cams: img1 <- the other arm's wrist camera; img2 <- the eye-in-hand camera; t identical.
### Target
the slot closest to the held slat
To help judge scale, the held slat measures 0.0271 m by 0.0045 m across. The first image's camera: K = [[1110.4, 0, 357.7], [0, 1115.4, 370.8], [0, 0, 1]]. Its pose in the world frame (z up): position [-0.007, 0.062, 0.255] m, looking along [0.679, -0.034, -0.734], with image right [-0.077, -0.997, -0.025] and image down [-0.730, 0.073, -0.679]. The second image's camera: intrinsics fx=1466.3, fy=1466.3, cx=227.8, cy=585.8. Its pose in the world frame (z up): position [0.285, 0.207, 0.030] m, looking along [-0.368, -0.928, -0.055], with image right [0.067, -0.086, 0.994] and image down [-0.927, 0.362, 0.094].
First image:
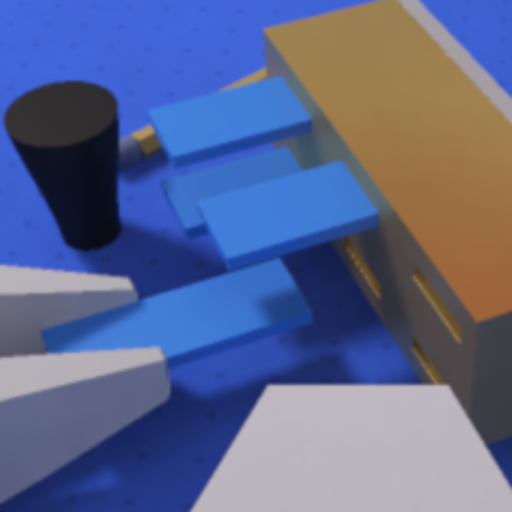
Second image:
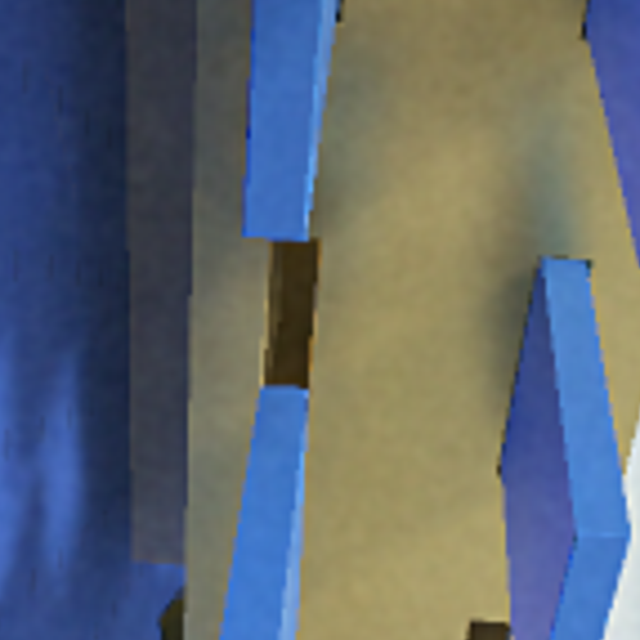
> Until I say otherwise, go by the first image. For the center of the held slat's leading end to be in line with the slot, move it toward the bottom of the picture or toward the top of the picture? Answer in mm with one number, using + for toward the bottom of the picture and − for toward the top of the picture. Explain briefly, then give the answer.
Tip at [296, 289], slot at [361, 264]
Gap along the axis ≈ 22.6 mm
Pushed straight in, it lands at [365, 267]
Its miss has a component of 4.4 px toward the bottom of the picture
Scale that way ≈ 3.28 px/mm
Offset = 4.4 / 3.28 = 1.3 mm
Answer: -1.3

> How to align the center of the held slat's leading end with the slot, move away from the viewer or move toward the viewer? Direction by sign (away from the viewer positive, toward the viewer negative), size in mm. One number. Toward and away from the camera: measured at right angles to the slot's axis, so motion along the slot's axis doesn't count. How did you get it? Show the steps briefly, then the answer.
The first image: tip at [296, 289], slot at [361, 264]
The second image: tip at [280, 501], slot at [287, 353]
Let g be the gap along the axis, d the offset away from the first image's camera, and s the offset downward in the first image
s ≈ 1.3 mm
In the first image it looks 20.8 mm out along the axis: 0.96 g + 0.29 d = 20.8
In the second image it looks 1.3 mm across the axis (right is positive): -0.74 d - 0.68 s = 1.3
Solving: g = 22.6 mm, d = -3.0 mm
Answer: 3.0

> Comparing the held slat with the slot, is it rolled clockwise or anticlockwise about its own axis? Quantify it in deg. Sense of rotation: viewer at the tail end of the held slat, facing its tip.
2° anticlockwise
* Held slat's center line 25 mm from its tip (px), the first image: [217, 314]
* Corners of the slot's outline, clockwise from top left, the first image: [343, 231], [379, 286], [379, 298], [343, 243]
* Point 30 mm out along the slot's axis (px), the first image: [270, 292]
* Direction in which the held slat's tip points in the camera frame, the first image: [0.92, -0.31, 0.26]
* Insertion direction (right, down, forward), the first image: [0.92, -0.31, 0.26]
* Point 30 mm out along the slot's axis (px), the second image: [264, 521]
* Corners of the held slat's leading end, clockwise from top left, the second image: [260, 384], [308, 387], [299, 605], [256, 602]
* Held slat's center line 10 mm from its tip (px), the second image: [272, 565]
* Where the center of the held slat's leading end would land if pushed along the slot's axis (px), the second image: [296, 378]
